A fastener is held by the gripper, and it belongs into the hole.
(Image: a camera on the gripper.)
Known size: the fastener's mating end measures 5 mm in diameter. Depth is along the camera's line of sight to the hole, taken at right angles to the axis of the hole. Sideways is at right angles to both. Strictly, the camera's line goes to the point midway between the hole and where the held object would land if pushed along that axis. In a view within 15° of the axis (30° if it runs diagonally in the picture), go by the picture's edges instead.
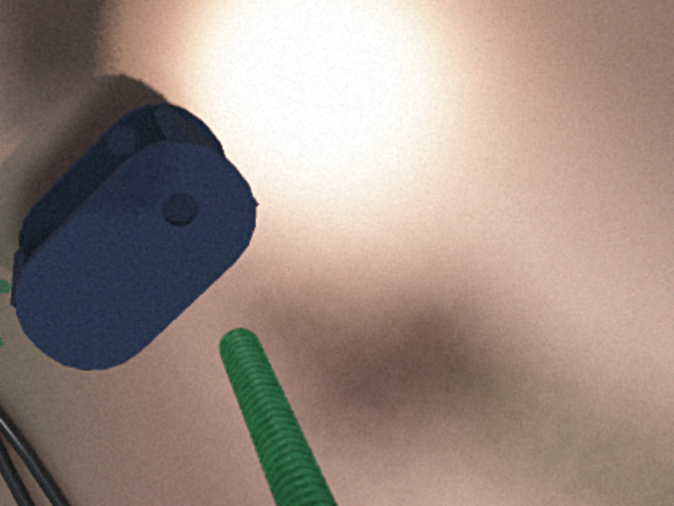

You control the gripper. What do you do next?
It's lined up and straight, so slide it straight in.

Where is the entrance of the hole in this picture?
(180, 209)

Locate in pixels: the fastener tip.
(238, 345)

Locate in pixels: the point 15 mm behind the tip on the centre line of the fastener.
(271, 423)

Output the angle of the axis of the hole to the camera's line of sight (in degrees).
22.8

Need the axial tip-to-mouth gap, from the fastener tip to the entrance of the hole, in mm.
43.0

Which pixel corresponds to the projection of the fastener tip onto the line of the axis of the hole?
(236, 344)

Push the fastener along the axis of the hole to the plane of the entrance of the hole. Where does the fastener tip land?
(181, 210)
